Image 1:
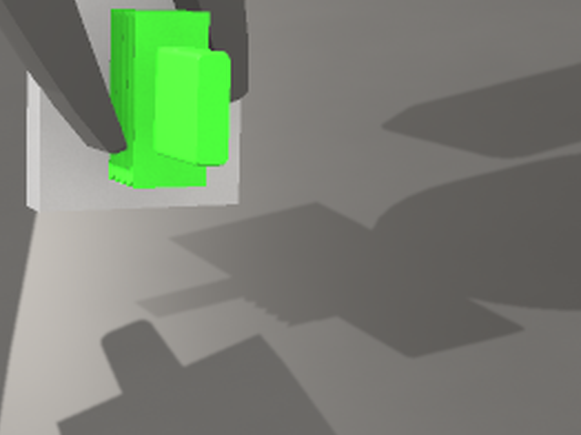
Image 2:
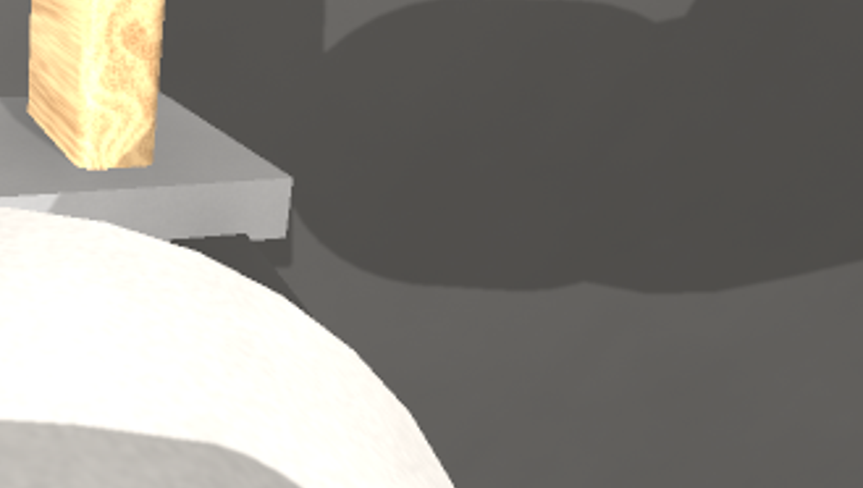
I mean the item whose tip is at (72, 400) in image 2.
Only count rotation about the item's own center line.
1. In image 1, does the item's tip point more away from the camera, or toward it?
toward
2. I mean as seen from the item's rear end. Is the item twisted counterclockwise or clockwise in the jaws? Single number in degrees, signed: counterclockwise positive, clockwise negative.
22
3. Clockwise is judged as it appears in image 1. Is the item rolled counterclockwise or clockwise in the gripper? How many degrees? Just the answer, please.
22° clockwise
